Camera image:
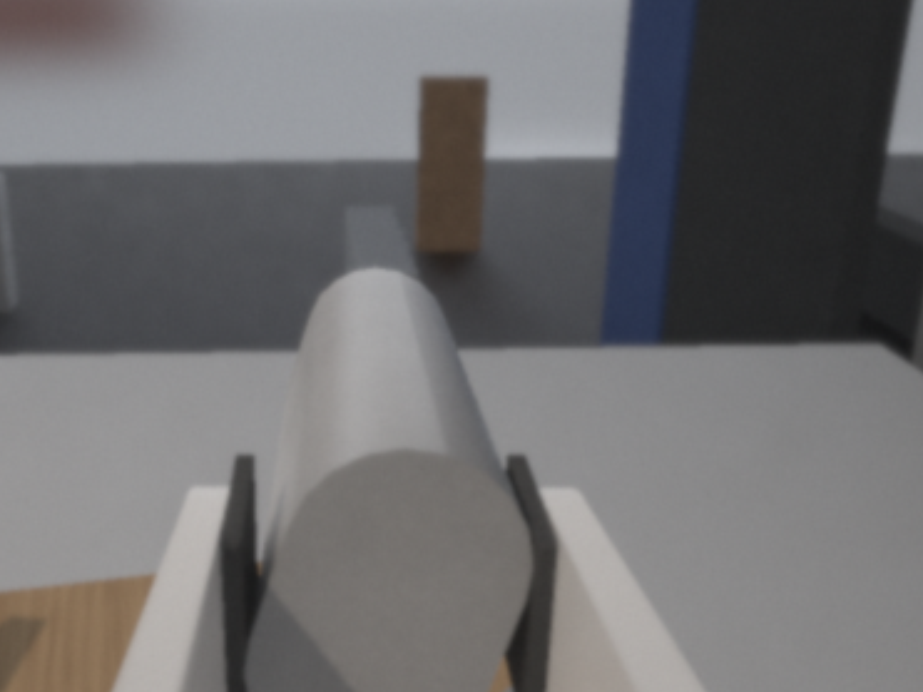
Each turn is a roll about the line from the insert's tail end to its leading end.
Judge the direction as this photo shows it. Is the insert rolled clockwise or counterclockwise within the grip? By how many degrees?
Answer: 18 degrees clockwise
